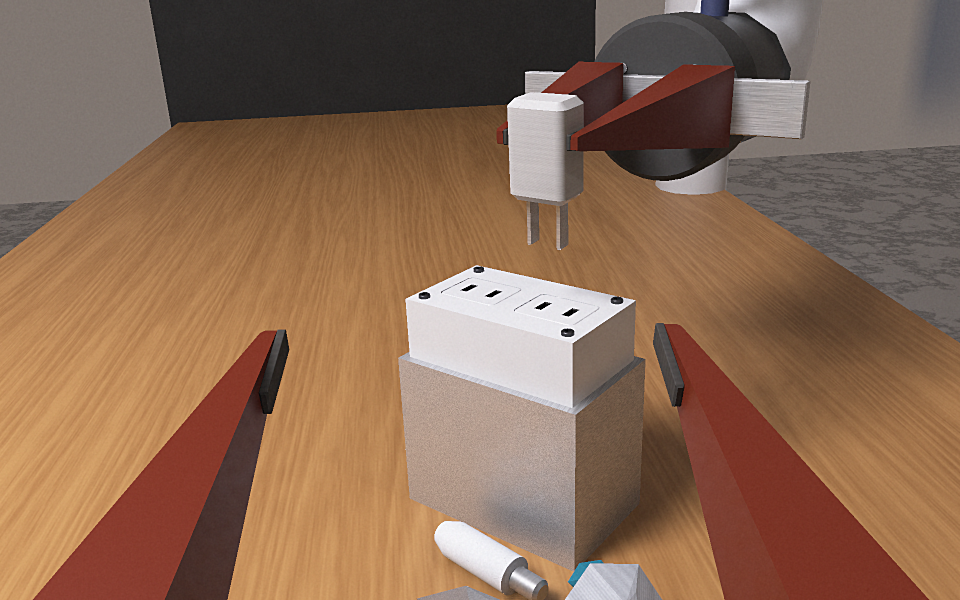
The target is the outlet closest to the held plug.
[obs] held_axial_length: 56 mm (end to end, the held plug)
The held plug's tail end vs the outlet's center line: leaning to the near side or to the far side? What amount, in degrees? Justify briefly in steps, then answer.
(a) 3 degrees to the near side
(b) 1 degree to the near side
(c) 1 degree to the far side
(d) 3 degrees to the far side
If it were straight, the held plug would be seen about 72° from end-on
It's seen about 69° from end-on
Its tail end leans 72 - 69 = 3° to the near side, so its tip points to the far side
=> a
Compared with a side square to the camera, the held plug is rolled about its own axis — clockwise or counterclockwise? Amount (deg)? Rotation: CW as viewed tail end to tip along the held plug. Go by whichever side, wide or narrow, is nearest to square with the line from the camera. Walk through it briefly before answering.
Across its tip, its midline runs from [532, 242] to [564, 248]
Square to the camera, that would run from [529, 245] to [566, 244]
So it's rolled about 30° clockwise
=> 30 degrees clockwise
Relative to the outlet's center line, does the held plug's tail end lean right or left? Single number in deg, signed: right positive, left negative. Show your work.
Tip at [548, 245]
50 mm back along its center line: [545, 113]
If it were straight, that would be at [547, 112]
The difference has a component of 1.5 px left
At about 2.81 px/mm, that's 1.5 / 2.81 = 0.5 mm
Its tail end leans asin(0.5 / 50) = 1° that way, so its tip points right
=> -1
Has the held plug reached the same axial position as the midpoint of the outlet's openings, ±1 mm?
no
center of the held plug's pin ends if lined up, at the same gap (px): [556, 246]
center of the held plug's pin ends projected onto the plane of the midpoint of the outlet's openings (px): [548, 307]
